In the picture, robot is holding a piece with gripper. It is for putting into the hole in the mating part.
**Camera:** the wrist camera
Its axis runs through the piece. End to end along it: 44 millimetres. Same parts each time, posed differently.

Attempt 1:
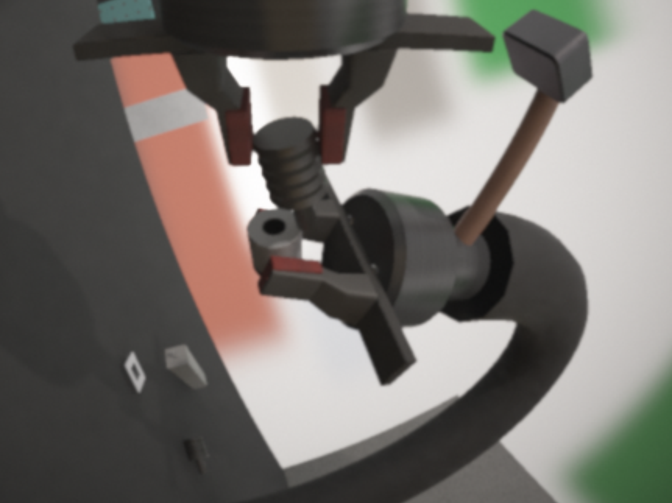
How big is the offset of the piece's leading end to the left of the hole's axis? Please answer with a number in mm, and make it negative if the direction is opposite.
-13.7
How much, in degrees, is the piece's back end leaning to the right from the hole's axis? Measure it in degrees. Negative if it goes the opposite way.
-10.2
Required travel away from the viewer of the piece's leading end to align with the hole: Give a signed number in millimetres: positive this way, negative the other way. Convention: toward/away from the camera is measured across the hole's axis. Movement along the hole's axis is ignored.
0.8
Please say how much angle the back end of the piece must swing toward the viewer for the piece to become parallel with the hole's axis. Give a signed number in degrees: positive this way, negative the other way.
3.8
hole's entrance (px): (274, 226)

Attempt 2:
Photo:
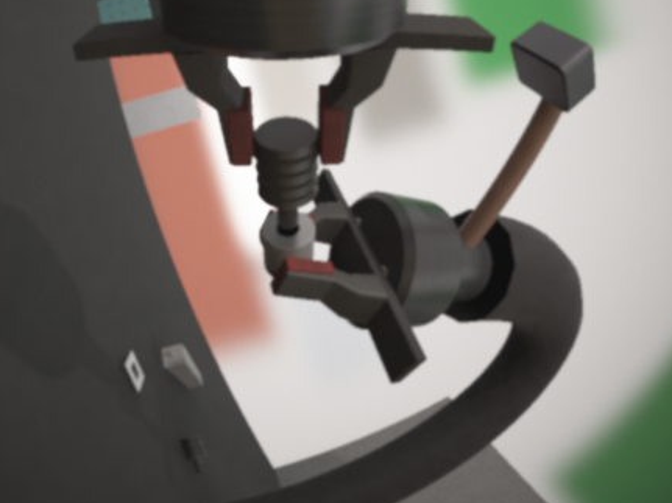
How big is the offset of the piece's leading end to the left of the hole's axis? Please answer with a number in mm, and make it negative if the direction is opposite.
0.0
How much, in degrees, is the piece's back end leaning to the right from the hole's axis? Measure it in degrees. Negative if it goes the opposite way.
0.1
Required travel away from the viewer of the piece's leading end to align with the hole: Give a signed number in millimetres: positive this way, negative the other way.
-0.2
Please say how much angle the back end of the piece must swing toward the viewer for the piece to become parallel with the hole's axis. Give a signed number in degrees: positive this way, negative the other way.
0.0
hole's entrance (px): (287, 228)

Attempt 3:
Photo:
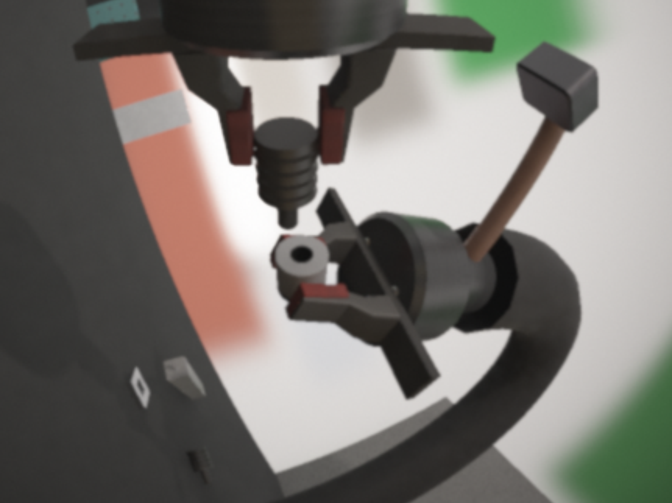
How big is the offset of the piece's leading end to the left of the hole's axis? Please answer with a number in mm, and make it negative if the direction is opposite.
5.8
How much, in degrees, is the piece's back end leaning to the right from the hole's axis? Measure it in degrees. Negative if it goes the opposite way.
0.1
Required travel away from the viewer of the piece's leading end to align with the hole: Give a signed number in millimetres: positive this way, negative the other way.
-6.0
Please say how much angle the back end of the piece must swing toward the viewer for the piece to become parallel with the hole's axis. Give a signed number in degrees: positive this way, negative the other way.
1.2
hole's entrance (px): (301, 254)

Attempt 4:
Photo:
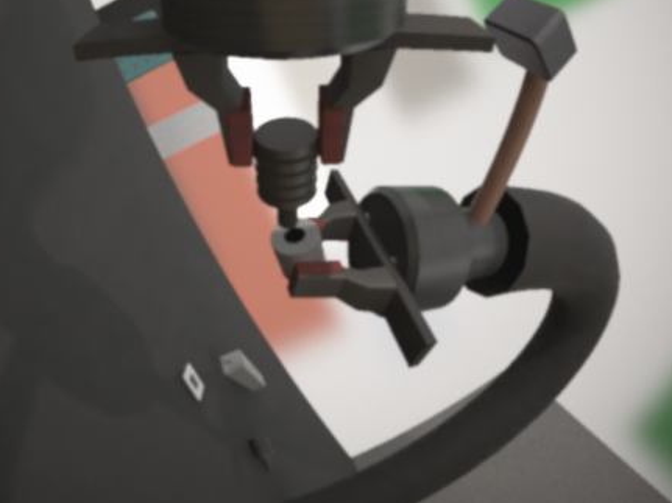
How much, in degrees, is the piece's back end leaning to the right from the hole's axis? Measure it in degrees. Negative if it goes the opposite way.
11.1
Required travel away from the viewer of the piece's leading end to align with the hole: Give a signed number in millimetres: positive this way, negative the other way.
6.4
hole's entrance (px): (294, 235)

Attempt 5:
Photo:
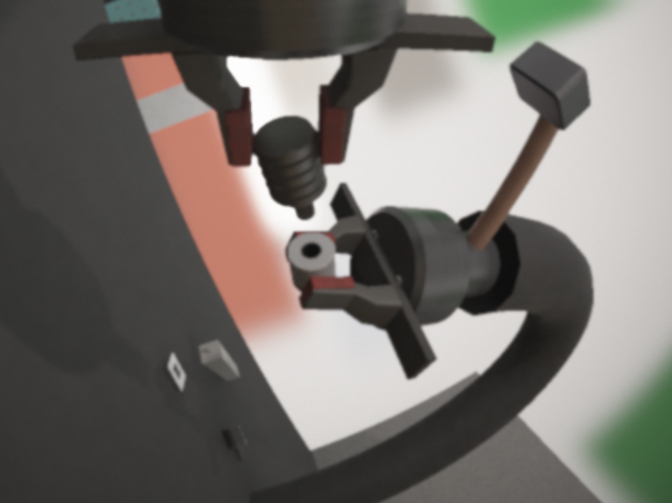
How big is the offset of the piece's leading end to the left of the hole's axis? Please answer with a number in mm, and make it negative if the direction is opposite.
0.8
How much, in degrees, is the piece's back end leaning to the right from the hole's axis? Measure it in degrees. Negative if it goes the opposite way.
-6.6
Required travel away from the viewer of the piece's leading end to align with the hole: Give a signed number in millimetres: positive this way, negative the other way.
1.6
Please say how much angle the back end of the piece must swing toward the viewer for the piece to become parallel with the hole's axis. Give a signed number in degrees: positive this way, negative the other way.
-3.4
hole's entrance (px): (311, 250)

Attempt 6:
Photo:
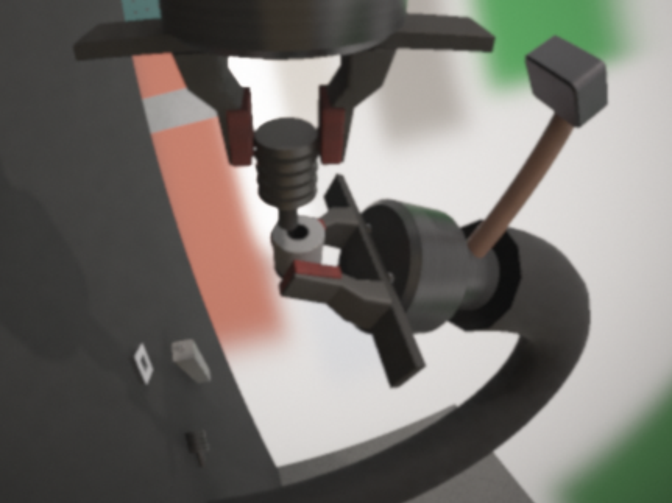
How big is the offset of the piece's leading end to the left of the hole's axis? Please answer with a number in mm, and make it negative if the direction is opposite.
4.2
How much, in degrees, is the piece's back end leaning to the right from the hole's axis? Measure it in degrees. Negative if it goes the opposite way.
0.0
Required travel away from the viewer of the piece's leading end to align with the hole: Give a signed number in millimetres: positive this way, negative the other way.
2.7
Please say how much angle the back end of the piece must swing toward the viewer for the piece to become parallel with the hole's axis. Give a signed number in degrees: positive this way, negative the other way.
1.5
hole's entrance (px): (297, 231)

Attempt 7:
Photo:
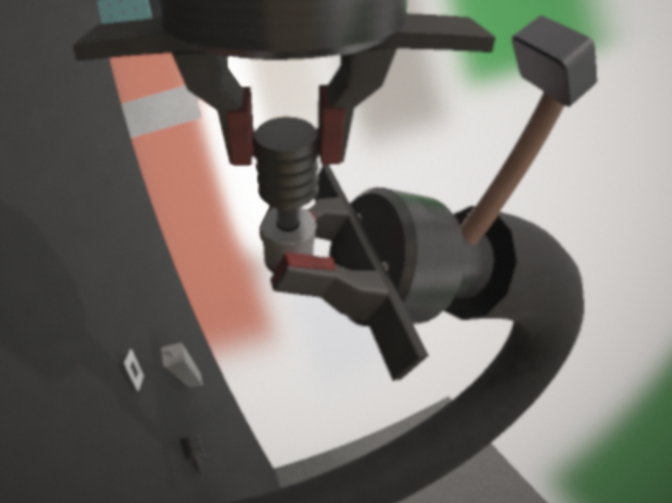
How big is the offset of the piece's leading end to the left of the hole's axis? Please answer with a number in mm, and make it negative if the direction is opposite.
0.0
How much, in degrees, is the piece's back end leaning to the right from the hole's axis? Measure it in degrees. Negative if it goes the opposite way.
0.0
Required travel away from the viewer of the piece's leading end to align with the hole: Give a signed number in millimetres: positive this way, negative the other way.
0.0
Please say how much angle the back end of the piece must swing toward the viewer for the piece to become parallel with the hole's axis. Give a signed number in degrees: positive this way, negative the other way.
0.0
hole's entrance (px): (287, 223)

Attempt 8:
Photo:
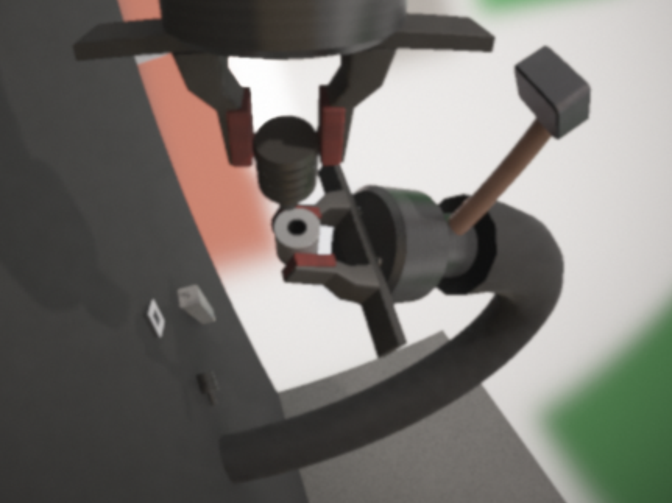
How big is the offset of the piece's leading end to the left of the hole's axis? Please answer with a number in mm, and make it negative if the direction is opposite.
4.0
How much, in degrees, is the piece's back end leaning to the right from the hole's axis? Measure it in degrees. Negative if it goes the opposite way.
0.0
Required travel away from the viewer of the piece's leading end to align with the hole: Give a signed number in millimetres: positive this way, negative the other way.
2.6
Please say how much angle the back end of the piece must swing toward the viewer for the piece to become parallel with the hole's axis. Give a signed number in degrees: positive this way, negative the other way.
-4.9
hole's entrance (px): (297, 227)
